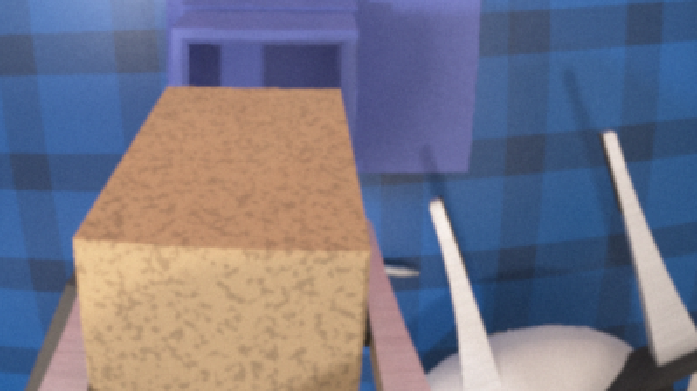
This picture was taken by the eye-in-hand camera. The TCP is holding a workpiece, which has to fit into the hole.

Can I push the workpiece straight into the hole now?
Yes. It's lined up and straight, so push it straight in.
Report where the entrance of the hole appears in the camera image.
[263, 120]
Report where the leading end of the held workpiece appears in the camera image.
[253, 166]
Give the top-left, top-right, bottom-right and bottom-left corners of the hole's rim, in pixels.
[187, 45], [342, 47], [336, 190], [190, 186]
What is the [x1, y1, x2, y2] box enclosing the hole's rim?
[187, 45, 342, 190]
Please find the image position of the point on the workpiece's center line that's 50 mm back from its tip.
[237, 263]
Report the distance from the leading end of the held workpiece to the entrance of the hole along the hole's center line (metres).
0.0405 m
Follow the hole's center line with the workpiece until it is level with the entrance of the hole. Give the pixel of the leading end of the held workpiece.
[261, 117]
